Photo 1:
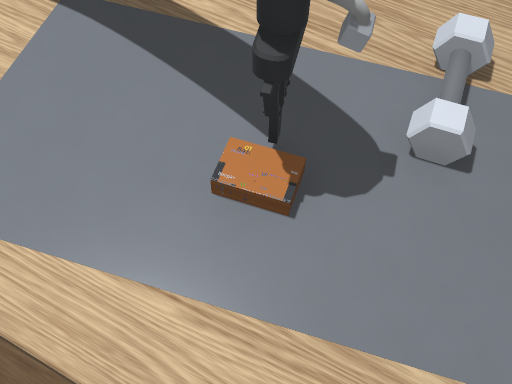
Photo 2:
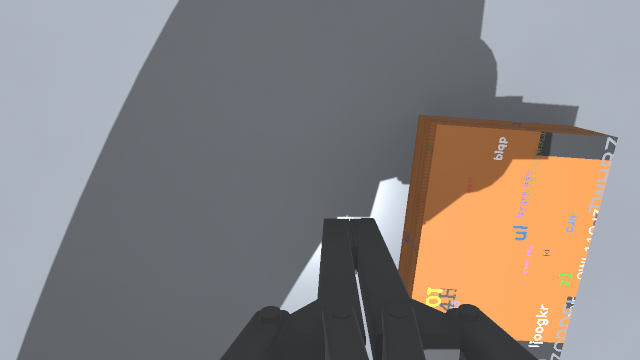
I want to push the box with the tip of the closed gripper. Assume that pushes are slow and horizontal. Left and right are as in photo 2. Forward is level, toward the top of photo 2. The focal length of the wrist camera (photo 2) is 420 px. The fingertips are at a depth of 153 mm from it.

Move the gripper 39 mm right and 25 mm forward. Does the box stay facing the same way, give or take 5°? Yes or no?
No
